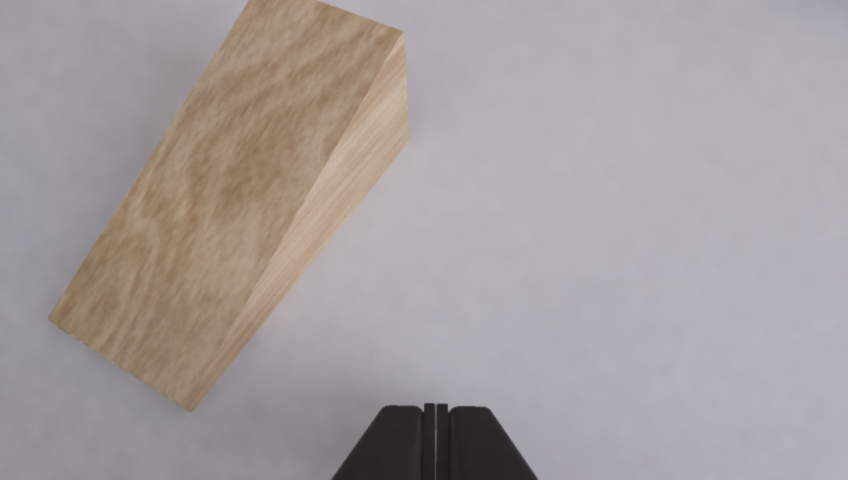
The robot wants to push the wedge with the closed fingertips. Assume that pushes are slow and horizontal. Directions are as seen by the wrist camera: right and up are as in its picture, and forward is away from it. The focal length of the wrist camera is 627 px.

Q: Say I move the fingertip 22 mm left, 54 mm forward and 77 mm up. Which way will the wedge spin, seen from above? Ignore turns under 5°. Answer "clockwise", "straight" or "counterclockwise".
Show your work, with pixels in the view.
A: The push goes from (435, 440) to (342, 61).
In the view, it goes mostly up.
The center of mass is at (269, 159). Projected to the push's height, it's at (273, 174).
The push's line passes right of the center of mass.
Pushing up, right of the center of mass, turns it counterclockwise.
Answer: counterclockwise

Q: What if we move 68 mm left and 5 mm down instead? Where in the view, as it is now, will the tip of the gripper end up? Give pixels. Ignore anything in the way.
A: (21, 468)

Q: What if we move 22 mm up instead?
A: (435, 303)

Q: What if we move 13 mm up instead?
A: (435, 360)
